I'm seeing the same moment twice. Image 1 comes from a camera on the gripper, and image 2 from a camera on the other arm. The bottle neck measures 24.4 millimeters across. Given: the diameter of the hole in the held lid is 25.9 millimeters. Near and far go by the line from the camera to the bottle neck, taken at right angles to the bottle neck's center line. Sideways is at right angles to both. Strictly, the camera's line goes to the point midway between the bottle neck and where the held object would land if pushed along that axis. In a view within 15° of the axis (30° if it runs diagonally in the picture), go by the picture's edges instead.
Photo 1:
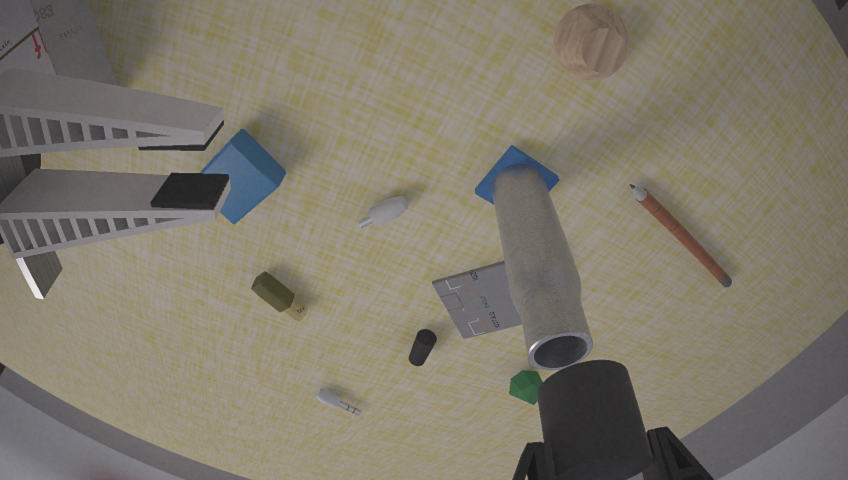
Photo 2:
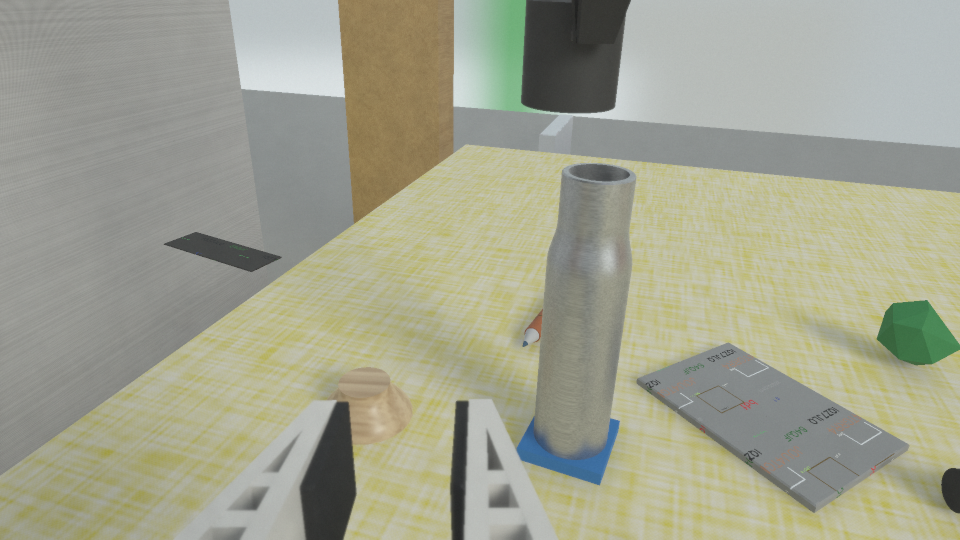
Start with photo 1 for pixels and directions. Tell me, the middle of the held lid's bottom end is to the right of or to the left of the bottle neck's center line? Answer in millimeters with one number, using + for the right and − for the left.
5
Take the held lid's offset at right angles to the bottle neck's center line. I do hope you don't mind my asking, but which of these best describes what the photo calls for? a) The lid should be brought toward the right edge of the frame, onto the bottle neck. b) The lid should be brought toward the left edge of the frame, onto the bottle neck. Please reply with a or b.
b
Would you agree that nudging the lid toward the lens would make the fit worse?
Yes
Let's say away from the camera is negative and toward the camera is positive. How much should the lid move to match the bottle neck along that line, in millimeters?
-12 mm
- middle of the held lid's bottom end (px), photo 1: (583, 386)
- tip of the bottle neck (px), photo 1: (560, 352)
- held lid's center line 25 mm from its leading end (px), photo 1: (599, 460)
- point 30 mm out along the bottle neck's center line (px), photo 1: (576, 427)
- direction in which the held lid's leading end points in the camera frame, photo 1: [0.02, -0.63, 0.78]
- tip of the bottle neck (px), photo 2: (599, 172)
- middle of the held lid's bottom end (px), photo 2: (567, 104)
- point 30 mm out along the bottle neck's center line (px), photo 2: (609, 77)
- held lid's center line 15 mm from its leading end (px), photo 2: (571, 53)
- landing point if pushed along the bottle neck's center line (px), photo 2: (561, 173)
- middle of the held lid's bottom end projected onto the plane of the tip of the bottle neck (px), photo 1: (569, 330)
